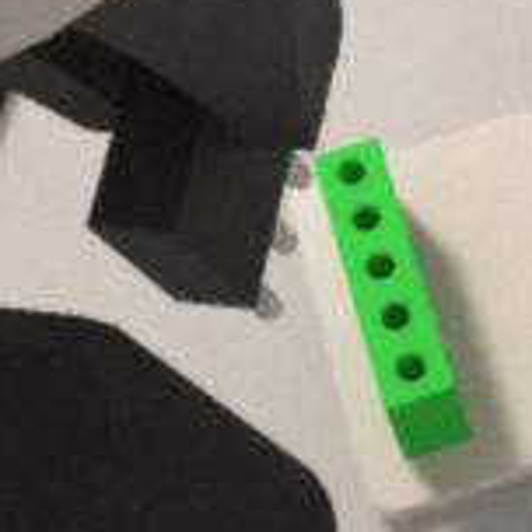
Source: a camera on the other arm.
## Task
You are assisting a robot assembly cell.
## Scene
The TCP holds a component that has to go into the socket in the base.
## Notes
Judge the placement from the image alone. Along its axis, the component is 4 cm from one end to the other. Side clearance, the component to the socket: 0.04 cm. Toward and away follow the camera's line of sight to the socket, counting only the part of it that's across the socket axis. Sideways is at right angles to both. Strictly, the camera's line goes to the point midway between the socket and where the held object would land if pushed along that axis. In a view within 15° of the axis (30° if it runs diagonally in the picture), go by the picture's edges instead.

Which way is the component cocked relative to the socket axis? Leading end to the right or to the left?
right

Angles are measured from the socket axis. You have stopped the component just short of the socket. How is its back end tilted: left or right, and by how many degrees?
Left, 7.6°

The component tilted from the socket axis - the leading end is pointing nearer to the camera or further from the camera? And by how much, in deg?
8.1° further

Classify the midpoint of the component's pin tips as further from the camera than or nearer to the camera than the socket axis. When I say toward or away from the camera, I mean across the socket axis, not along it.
nearer

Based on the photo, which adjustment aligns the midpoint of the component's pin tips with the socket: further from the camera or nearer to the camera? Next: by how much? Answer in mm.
4 mm further

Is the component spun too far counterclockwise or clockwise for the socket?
Clockwise
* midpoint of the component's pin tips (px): (300, 178)
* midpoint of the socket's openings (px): (380, 266)
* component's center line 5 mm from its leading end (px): (287, 163)
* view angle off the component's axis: 27.7°
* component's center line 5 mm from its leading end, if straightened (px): (291, 156)
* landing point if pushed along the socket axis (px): (350, 303)
